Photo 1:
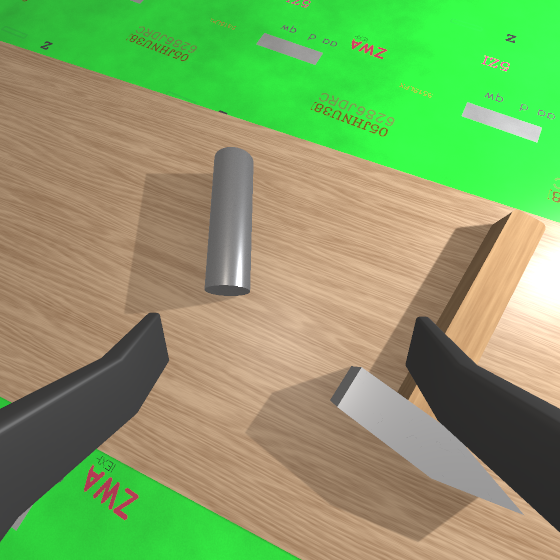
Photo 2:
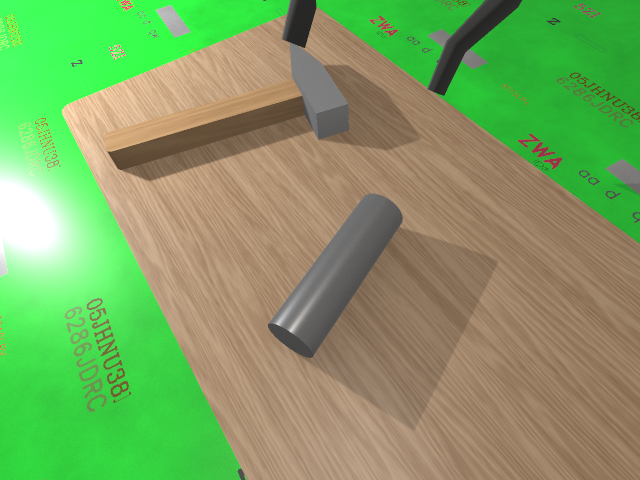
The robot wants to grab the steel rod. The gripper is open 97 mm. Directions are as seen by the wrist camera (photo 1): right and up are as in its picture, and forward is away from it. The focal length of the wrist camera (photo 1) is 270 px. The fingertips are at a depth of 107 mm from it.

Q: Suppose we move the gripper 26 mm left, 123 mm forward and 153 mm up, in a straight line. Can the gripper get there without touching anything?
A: Yes

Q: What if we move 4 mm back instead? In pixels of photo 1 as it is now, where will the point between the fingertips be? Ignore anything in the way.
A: [286, 342]

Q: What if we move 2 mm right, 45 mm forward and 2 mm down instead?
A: [287, 326]

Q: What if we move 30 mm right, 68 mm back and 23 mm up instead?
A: [505, 283]

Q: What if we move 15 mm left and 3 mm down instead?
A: [249, 349]
